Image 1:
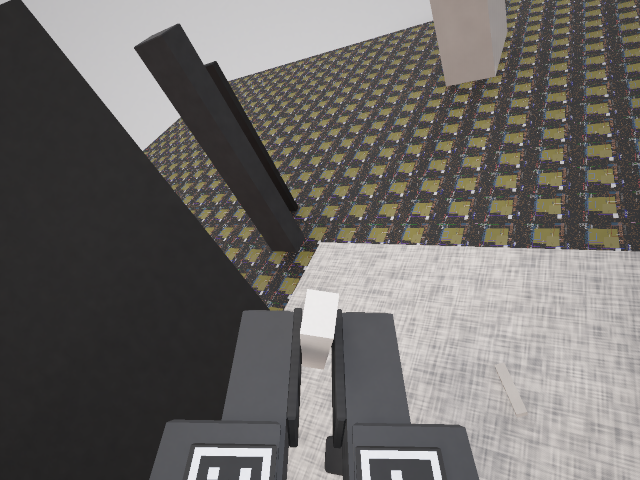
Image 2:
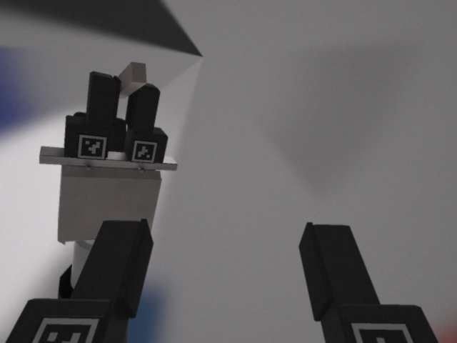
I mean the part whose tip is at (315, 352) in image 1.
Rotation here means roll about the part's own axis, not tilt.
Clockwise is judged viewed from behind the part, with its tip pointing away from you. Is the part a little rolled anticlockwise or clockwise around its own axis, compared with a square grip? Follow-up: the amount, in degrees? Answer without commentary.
clockwise, 7 degrees
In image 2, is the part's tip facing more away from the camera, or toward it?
toward
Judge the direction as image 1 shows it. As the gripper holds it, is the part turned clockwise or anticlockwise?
clockwise
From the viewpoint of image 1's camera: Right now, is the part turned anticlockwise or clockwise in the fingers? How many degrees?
clockwise, 7 degrees
